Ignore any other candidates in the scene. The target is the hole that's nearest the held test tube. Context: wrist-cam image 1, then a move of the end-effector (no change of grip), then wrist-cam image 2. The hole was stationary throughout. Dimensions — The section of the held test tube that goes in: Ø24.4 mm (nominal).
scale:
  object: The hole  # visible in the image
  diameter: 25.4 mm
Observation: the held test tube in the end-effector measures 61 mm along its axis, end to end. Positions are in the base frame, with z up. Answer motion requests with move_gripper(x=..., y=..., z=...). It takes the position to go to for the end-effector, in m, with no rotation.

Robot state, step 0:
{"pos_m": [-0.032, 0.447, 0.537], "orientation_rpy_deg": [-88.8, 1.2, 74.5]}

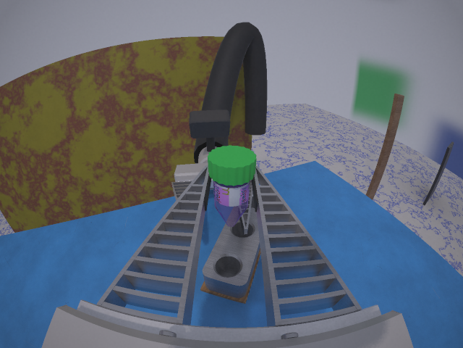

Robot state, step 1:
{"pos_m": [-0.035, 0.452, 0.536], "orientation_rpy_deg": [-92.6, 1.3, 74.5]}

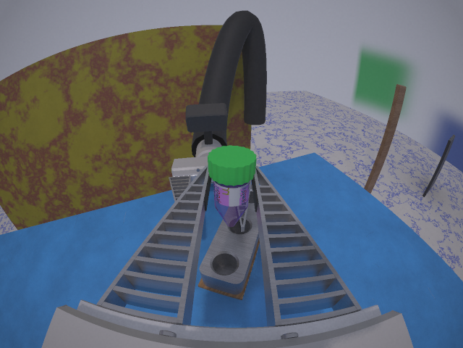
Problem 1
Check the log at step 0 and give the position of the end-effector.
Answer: [-0.032, 0.447, 0.537]
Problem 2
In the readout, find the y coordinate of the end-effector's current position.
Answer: 0.452
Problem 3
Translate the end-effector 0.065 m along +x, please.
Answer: move_gripper(x=0.030, y=0.452, z=0.536)
